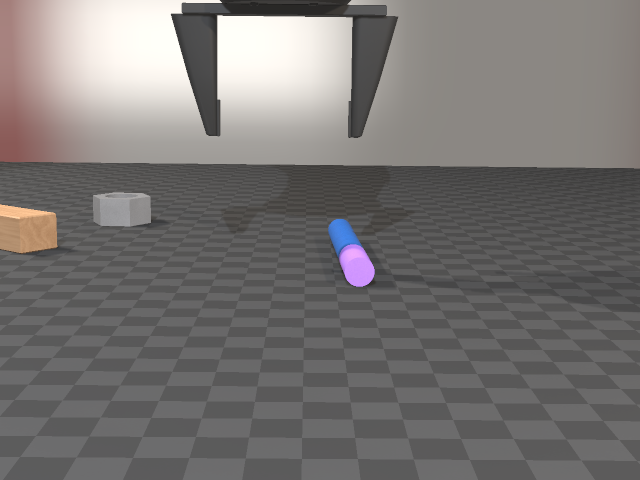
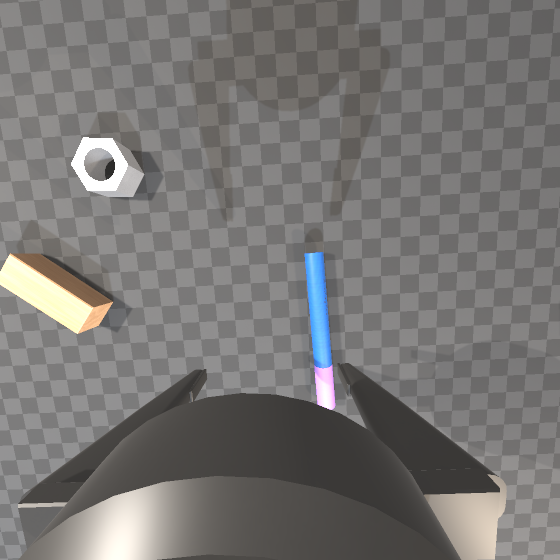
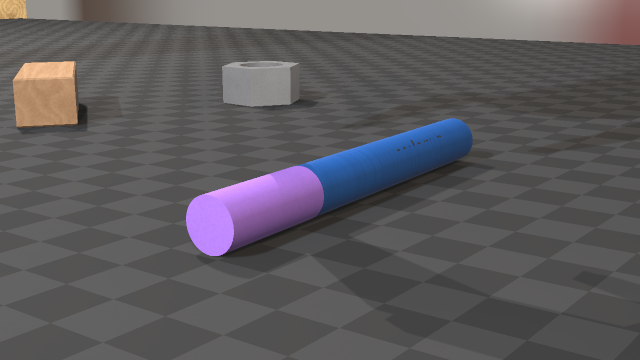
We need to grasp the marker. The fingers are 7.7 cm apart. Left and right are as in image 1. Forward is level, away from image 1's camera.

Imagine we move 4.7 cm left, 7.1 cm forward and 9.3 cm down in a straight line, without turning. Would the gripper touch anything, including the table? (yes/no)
yes
